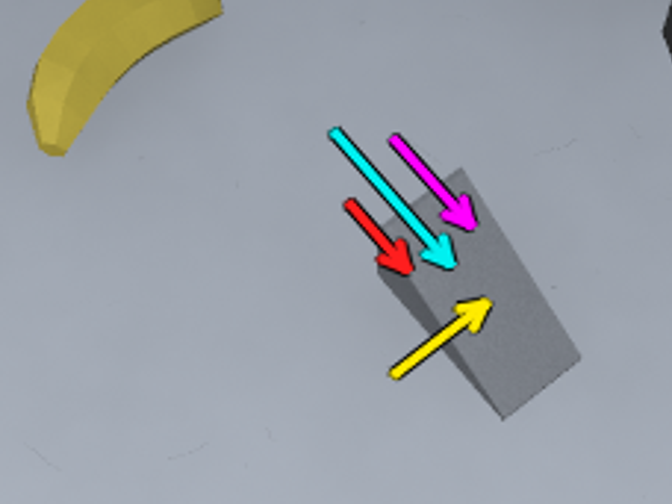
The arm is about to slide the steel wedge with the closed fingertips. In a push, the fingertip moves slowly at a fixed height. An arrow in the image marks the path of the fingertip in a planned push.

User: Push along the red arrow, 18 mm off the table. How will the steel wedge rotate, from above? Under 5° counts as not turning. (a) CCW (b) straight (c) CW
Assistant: a
